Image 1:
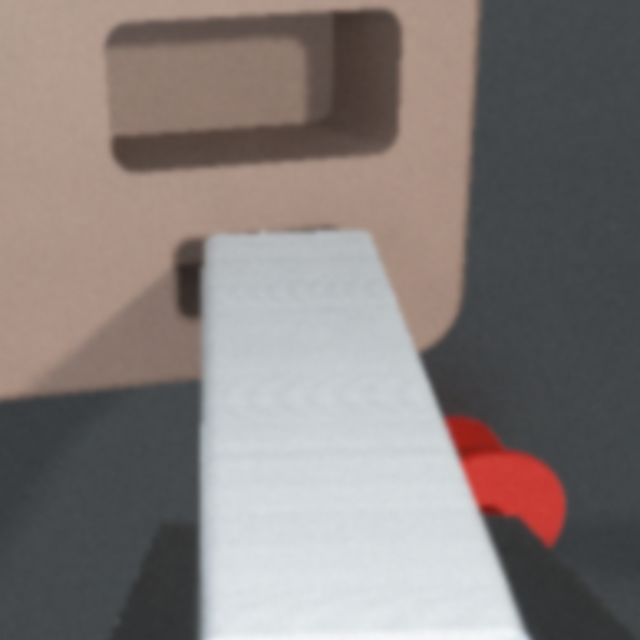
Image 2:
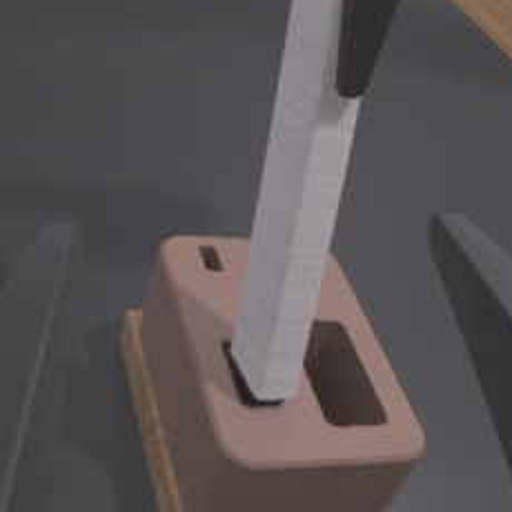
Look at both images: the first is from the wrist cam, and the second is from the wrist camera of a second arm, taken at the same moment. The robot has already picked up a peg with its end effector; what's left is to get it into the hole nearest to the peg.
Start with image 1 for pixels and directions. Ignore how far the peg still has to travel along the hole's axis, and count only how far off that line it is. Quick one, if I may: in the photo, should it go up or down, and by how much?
Down, 1.4 mm
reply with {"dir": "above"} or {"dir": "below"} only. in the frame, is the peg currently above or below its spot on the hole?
{"dir": "above"}
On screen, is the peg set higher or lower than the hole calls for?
higher
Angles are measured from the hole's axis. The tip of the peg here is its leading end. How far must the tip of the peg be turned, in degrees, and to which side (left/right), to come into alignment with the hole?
12 degrees, left
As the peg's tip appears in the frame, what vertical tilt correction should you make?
Tip tilted down
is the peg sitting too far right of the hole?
yes
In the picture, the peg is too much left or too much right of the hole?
Too much right
